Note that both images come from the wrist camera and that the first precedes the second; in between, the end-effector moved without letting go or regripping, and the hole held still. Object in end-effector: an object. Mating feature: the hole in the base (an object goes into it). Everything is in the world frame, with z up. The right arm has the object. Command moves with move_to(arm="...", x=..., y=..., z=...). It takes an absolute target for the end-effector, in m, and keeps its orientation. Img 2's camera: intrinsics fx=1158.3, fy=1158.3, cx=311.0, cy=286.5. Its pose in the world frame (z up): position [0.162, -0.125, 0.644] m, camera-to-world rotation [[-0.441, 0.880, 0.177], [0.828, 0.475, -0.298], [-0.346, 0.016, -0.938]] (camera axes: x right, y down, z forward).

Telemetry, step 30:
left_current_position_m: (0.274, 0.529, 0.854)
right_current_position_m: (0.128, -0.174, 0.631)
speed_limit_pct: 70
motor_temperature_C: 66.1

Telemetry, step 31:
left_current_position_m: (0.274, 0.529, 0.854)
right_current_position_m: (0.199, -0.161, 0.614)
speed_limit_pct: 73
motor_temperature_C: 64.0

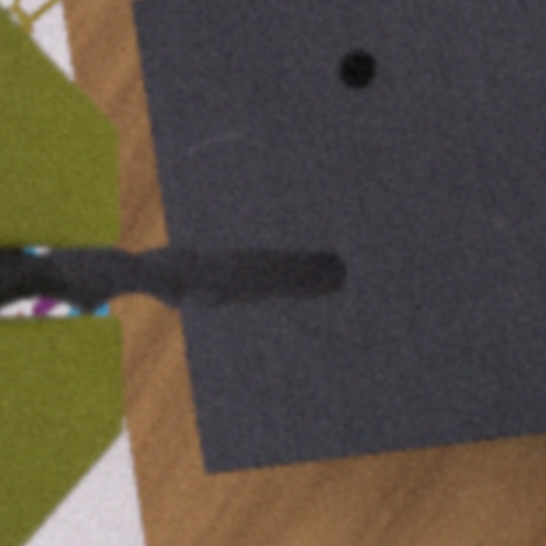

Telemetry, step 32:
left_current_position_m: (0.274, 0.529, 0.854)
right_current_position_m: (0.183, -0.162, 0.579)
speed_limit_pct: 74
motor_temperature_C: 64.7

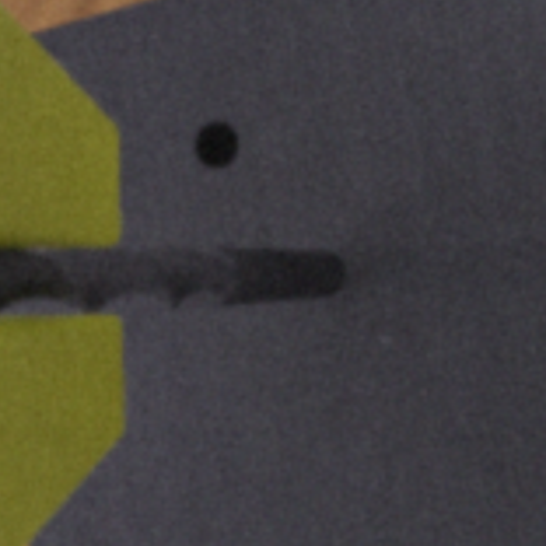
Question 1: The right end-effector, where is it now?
(0.183, -0.162, 0.579)
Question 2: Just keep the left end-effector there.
move_to(arm="left", x=0.274, y=0.529, z=0.854)
